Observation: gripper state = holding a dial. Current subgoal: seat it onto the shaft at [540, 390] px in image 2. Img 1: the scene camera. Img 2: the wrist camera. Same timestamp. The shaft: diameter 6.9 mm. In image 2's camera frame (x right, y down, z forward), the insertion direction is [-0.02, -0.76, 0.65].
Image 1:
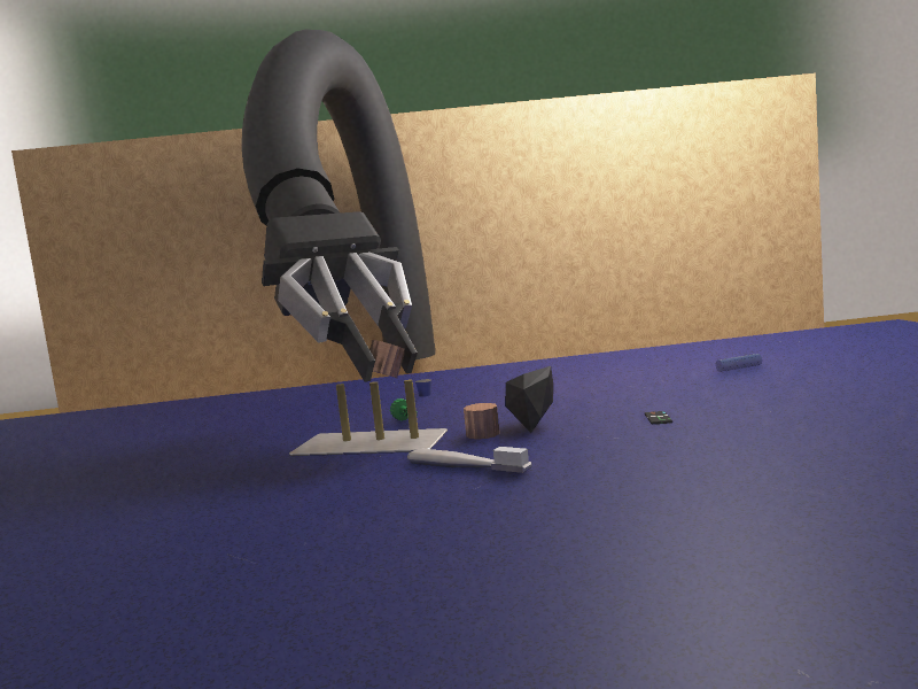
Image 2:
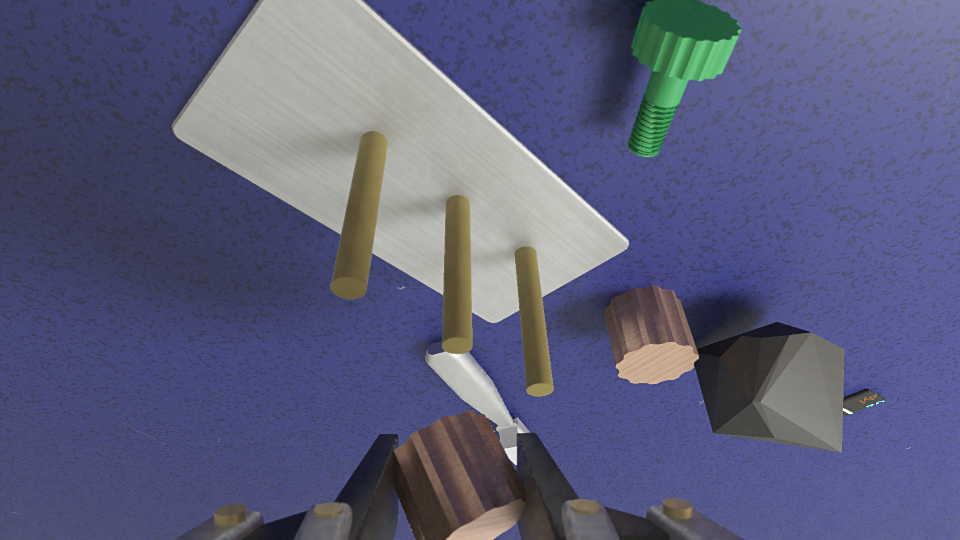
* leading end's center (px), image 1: [380, 373]
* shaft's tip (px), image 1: [408, 380]
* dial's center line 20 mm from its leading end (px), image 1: [388, 348]
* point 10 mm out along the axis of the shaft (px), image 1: [406, 368]
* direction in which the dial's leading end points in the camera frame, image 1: [-0.28, 0.96, -0.09]
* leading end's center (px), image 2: [438, 443]
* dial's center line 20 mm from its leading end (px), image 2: [474, 520]
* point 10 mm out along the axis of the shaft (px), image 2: [544, 427]
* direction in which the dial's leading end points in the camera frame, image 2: [-0.46, -0.68, 0.57]
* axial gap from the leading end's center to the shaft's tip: 11 mm
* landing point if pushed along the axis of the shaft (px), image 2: [439, 402]
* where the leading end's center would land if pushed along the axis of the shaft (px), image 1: [382, 387]
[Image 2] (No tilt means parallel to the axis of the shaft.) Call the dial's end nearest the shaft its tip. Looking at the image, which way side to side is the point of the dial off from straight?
Left
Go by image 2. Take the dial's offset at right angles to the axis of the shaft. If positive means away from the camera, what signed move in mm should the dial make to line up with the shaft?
-5 mm
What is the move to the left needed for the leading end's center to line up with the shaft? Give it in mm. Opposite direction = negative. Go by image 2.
-26
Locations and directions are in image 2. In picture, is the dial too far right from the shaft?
No
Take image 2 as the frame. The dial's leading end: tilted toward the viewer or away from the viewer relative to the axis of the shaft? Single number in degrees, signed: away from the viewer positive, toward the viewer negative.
-1.9
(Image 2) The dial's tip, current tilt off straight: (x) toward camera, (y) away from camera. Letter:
x
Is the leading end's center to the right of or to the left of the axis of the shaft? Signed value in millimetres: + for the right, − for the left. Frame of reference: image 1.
-21
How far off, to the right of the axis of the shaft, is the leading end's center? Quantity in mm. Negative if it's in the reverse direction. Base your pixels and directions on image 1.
-21
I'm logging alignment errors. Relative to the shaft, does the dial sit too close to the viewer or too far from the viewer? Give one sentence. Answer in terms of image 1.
It sits too close to the viewer.
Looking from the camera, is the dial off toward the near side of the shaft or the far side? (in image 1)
Near side
